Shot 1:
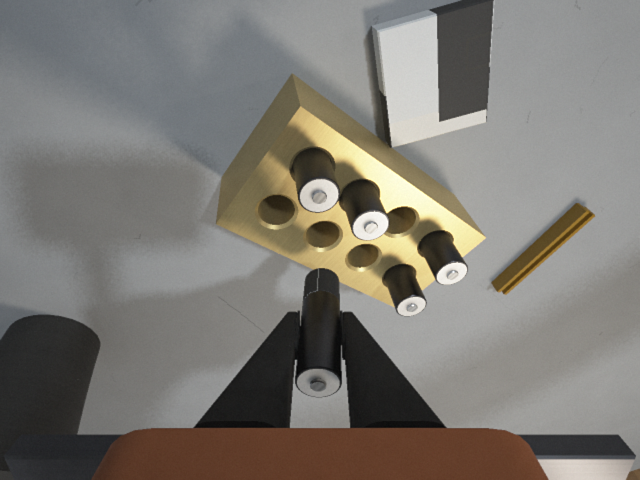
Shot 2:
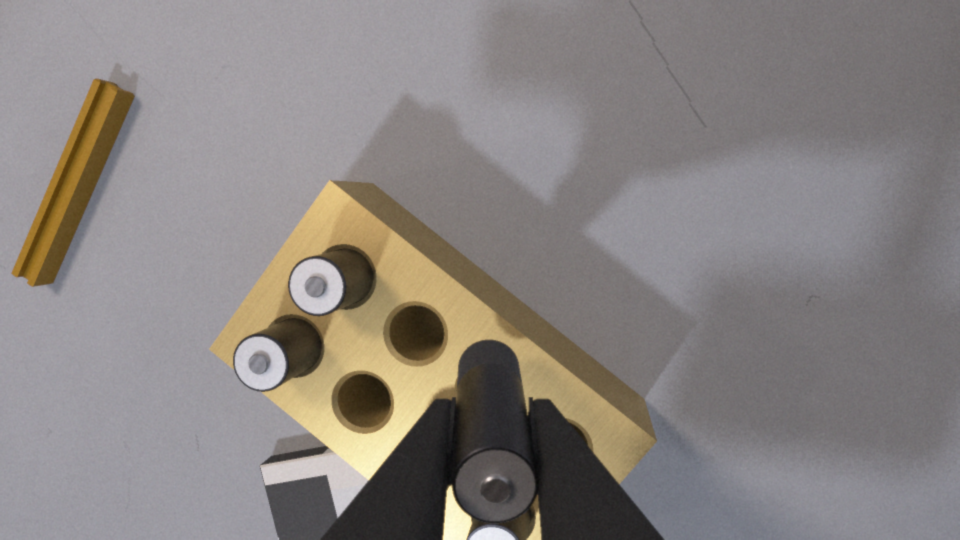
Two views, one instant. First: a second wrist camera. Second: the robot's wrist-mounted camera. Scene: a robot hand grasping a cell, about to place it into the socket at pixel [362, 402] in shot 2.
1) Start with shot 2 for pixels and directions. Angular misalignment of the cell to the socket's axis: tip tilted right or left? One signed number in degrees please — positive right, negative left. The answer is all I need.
-9

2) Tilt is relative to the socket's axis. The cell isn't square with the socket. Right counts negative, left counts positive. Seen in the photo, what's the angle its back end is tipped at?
-9°

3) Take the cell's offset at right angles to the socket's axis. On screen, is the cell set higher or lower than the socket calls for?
higher

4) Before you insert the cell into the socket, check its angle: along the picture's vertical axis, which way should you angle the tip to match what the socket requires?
Down

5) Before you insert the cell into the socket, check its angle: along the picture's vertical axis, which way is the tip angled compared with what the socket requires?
Up

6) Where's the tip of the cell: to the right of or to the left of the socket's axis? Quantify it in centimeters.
3.61 cm right
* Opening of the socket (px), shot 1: (400, 222)
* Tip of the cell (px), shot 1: (322, 281)
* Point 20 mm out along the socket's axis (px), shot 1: (415, 253)
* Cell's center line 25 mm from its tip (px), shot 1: (320, 324)
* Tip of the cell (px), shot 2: (488, 367)
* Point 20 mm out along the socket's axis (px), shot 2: (335, 427)
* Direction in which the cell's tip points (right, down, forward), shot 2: [-0.03, -0.25, 0.97]
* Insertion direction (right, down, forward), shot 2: [0.13, -0.10, 0.99]
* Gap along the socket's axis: 1.62 cm
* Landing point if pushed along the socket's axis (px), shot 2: (497, 352)
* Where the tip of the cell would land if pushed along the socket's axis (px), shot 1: (317, 255)

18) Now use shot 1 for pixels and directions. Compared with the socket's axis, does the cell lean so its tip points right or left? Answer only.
Right

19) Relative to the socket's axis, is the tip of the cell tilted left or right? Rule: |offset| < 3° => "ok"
Right
